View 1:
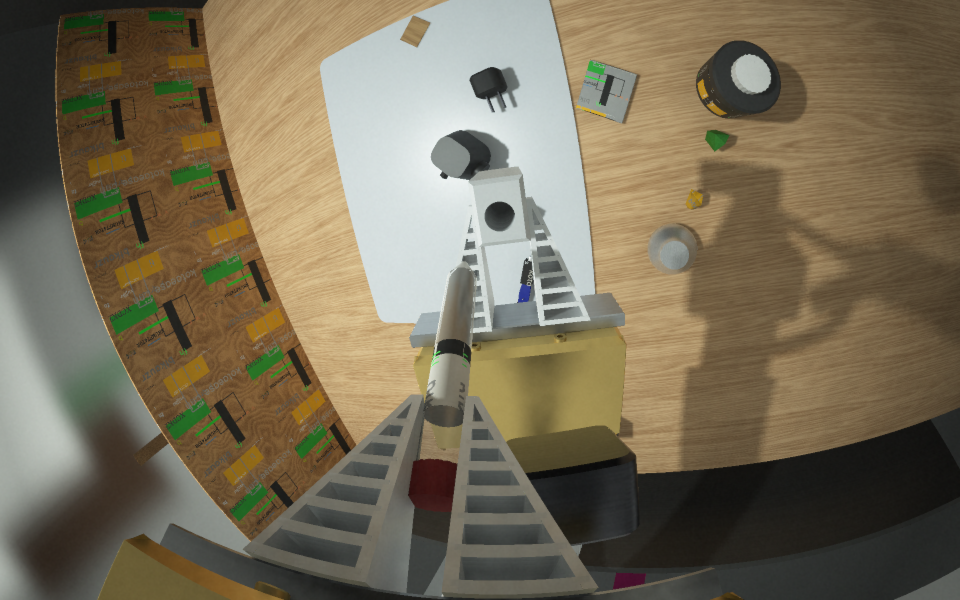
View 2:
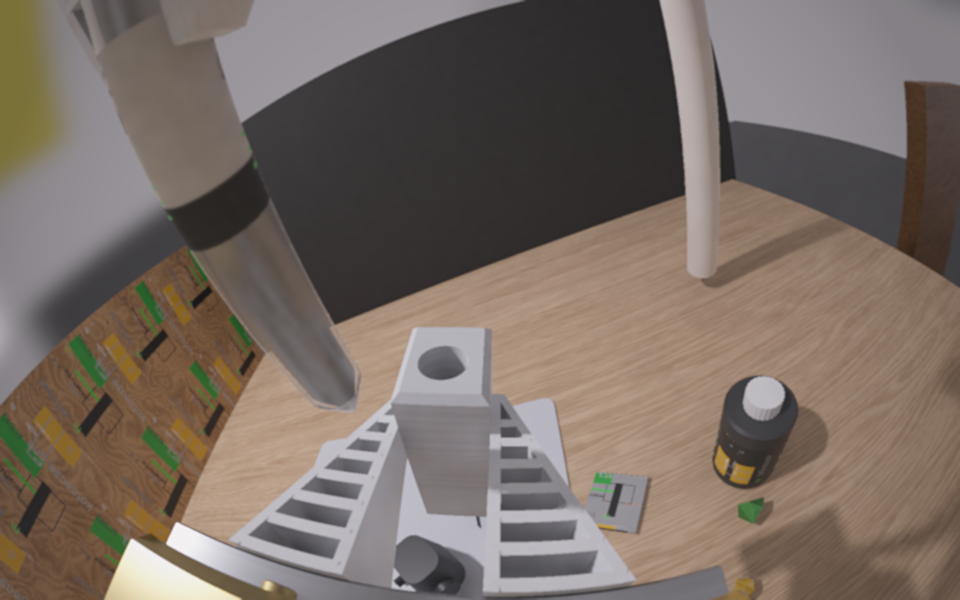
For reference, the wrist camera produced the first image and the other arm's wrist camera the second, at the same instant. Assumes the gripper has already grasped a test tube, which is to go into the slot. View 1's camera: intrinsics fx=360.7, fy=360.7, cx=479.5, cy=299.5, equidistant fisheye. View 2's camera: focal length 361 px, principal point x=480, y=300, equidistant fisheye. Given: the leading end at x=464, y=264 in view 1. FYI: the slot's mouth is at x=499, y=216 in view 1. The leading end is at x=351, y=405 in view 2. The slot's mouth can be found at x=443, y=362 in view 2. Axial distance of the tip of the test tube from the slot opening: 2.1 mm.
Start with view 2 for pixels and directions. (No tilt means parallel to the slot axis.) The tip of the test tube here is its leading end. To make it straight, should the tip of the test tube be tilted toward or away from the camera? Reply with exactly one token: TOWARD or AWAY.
TOWARD
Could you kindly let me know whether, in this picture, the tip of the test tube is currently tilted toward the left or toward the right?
The tip is tilted toward the right.
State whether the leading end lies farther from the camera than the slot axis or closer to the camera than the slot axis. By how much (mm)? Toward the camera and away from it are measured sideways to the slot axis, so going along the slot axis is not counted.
Closer, 8.4 mm
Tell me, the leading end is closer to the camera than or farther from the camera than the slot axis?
Closer
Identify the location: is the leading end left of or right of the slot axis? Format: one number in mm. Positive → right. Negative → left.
-19.3
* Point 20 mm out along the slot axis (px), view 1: x=498, y=229
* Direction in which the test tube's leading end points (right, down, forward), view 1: [0.04, -0.65, 0.76]
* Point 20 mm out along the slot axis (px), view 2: x=433, y=275
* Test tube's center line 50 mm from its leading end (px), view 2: x=190, y=141
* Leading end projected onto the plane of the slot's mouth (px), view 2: x=354, y=413
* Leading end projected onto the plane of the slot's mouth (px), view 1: x=464, y=262
